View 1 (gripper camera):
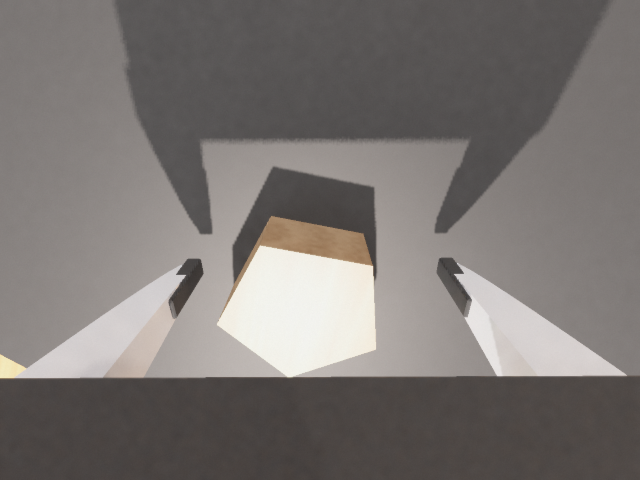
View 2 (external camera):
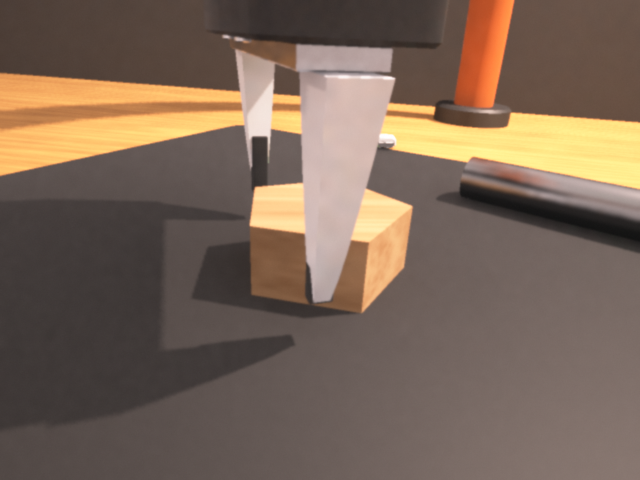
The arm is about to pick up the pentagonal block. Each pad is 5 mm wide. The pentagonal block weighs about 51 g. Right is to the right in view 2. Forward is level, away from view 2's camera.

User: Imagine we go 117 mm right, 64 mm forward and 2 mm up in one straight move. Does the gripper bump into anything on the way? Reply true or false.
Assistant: false
